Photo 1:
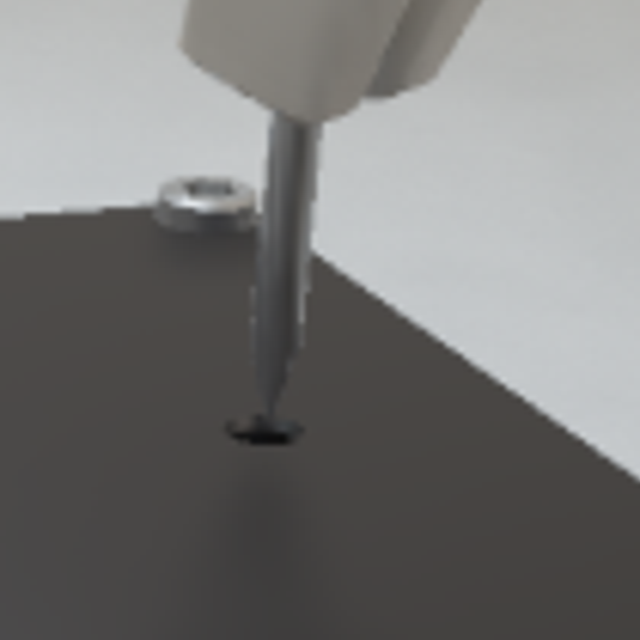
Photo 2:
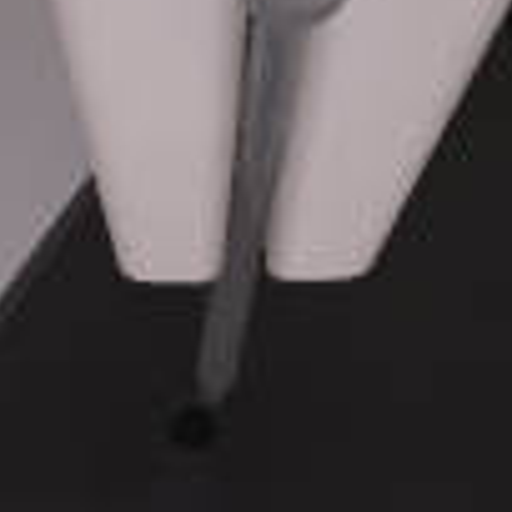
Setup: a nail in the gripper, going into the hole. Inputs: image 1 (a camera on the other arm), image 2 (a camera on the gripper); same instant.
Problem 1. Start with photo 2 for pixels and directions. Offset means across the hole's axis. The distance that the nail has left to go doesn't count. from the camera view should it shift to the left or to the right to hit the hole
to the left
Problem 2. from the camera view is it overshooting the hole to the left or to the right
to the right
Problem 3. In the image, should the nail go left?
Yes
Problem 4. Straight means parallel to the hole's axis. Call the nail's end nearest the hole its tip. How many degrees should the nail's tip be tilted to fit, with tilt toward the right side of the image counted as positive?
-2°
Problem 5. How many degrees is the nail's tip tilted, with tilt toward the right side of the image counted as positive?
2°
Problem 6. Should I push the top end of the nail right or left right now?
Right
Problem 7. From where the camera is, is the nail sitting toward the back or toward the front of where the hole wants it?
back
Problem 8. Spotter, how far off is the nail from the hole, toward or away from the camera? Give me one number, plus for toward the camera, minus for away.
-0.8 mm
